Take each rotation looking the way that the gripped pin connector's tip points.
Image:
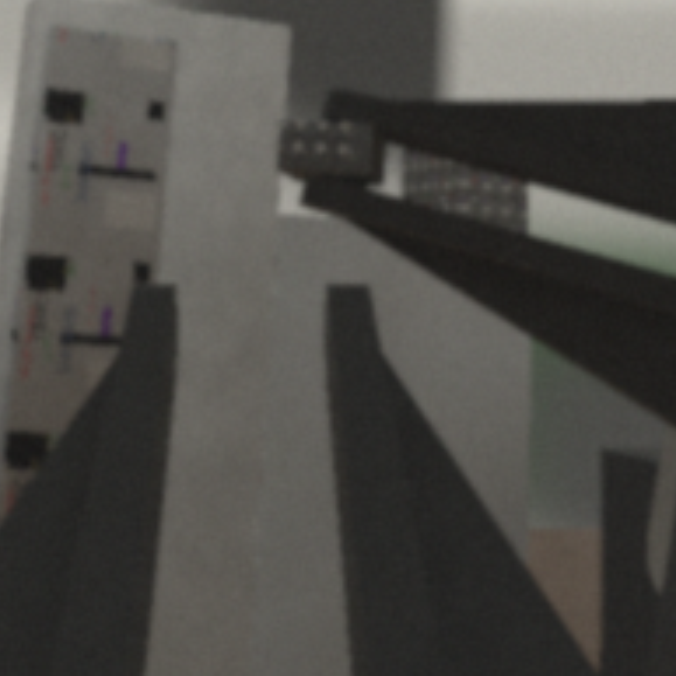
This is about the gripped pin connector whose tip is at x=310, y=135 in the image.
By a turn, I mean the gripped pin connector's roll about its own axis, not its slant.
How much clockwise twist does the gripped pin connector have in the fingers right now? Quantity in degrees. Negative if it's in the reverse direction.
9
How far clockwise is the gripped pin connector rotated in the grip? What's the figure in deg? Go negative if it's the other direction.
9
